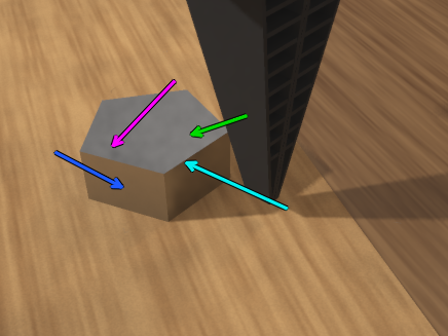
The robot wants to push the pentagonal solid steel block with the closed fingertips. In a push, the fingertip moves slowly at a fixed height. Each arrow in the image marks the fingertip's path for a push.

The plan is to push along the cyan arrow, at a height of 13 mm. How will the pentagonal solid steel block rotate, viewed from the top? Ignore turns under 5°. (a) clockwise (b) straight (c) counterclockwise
b
